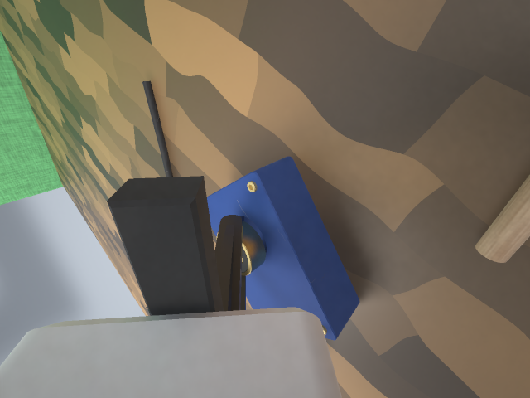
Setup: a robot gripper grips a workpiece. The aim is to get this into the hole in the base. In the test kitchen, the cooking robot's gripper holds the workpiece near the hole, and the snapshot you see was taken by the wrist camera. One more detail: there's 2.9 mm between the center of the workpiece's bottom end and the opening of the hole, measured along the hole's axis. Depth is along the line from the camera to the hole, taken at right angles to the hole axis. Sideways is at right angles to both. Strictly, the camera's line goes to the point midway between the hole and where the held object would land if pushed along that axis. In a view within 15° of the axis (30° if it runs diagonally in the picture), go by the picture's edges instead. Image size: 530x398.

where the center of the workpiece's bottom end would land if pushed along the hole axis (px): [251, 240]

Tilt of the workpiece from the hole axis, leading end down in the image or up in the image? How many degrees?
down, 1°
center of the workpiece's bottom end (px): [247, 243]

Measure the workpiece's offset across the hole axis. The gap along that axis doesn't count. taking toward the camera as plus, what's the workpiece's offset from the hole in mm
+2 mm

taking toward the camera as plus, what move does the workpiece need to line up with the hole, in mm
-2 mm
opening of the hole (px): [248, 238]
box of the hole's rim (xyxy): [231, 215, 266, 260]
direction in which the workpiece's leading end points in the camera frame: [0.68, -0.35, 0.64]
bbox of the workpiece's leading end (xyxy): [230, 220, 265, 265]
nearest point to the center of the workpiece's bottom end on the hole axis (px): [243, 241]
